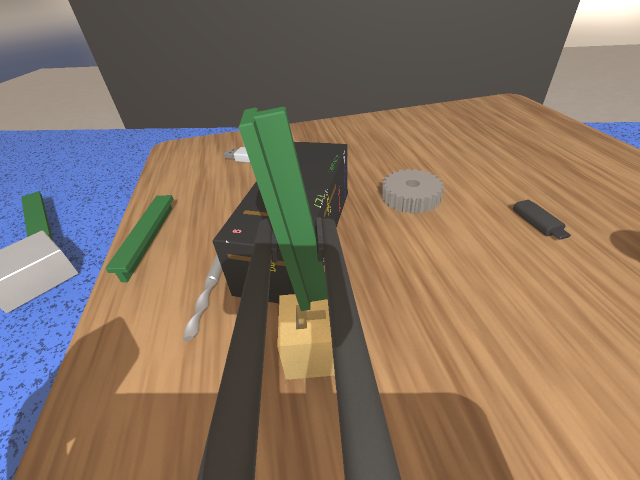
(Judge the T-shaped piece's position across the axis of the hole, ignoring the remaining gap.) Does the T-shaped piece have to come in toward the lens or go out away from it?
in
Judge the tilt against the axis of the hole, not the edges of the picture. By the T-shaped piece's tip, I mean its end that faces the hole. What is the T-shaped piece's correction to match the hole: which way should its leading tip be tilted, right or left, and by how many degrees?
Left, 6 degrees
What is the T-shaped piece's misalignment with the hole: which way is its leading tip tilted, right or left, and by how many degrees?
Right, 6 degrees
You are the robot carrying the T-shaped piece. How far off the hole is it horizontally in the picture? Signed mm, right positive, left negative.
+2.7 mm
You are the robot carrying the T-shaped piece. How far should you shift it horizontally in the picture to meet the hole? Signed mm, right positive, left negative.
-2.7 mm
